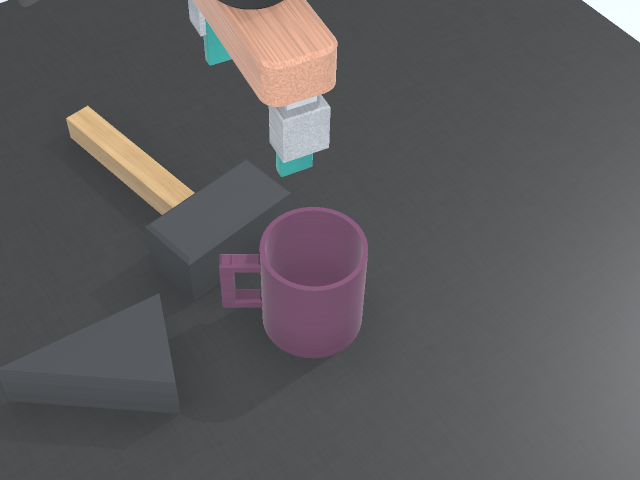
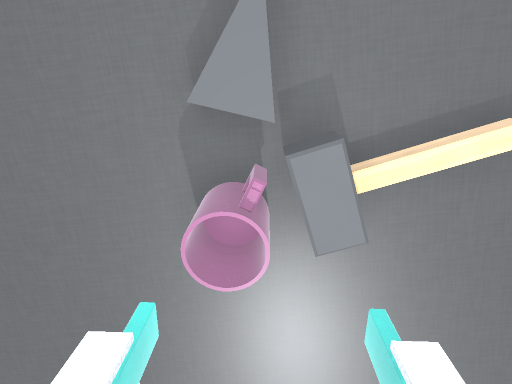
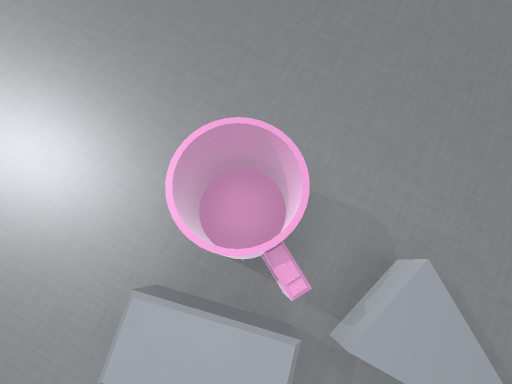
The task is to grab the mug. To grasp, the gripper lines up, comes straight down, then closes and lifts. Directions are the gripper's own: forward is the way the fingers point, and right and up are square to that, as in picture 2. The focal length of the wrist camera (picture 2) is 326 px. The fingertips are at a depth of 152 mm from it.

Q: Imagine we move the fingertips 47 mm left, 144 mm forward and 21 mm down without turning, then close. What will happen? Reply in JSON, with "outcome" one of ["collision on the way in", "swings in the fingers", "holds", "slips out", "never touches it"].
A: {"outcome": "collision on the way in"}
